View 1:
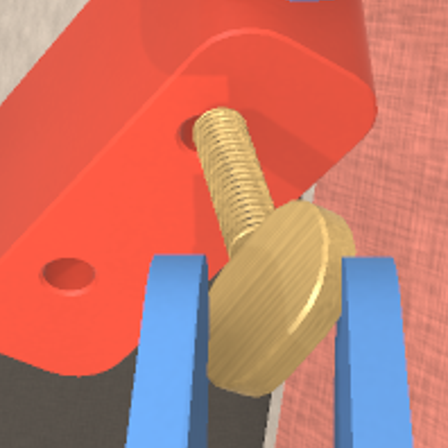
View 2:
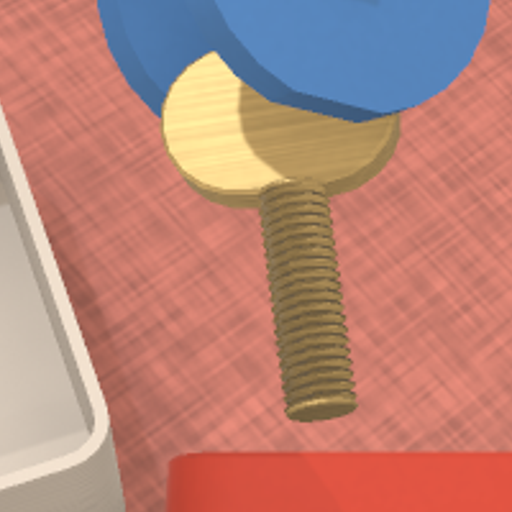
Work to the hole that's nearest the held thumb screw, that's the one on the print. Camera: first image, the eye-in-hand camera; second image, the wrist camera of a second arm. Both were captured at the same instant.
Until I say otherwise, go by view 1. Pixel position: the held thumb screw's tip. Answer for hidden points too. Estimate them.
[218, 127]
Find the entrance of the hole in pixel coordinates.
[208, 137]
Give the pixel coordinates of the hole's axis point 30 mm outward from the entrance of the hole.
[209, 406]
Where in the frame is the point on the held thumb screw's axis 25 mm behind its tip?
[282, 327]
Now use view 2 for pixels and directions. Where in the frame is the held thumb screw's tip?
[322, 412]
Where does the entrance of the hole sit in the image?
[383, 461]
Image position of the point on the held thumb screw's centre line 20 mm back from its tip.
[285, 142]
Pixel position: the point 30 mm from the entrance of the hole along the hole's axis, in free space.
[396, 44]
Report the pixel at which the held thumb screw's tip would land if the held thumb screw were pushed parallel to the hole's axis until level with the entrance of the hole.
[320, 458]
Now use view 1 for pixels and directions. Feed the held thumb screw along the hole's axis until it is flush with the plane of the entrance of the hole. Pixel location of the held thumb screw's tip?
[218, 104]
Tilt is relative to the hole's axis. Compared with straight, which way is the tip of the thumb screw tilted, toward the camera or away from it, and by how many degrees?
Away from the camera, 5°
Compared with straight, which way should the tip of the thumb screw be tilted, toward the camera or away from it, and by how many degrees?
Toward the camera, 5°
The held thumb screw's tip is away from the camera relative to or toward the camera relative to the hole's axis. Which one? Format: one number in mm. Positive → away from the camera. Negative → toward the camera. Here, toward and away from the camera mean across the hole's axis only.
-4.2
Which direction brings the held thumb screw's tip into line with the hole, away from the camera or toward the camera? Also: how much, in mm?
away, 4.2 mm
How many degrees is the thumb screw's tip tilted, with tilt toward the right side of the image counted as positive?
-11°
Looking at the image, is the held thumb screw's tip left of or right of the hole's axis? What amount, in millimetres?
right, 1.0 mm
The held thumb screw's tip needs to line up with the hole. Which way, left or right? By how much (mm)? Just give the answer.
left, 1.0 mm
